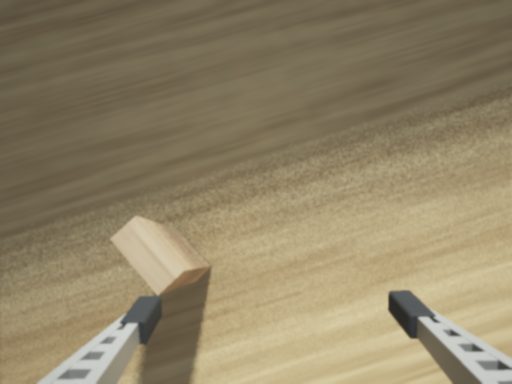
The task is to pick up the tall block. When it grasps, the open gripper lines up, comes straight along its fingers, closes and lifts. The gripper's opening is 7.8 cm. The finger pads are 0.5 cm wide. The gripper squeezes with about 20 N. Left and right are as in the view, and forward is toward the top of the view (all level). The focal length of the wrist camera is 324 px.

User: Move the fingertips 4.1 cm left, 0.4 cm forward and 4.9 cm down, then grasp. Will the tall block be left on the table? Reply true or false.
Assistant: true
